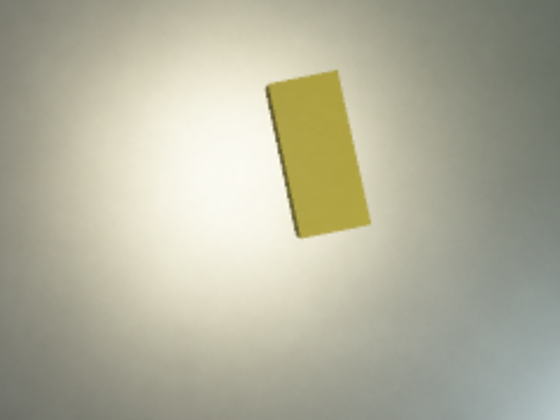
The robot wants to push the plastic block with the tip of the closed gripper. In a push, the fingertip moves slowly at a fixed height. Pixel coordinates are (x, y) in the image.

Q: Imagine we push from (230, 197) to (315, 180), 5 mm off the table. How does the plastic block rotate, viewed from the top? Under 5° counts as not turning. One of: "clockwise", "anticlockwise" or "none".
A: anticlockwise
